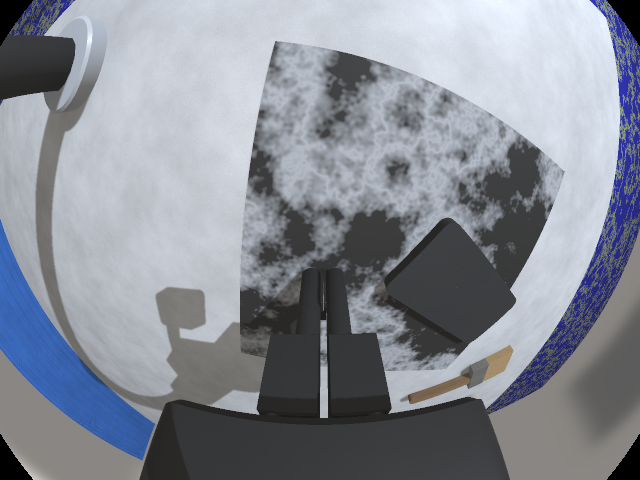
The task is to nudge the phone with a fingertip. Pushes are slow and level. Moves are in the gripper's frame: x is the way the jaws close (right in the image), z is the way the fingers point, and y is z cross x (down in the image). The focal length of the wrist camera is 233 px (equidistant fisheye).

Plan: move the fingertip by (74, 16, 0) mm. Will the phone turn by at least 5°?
No
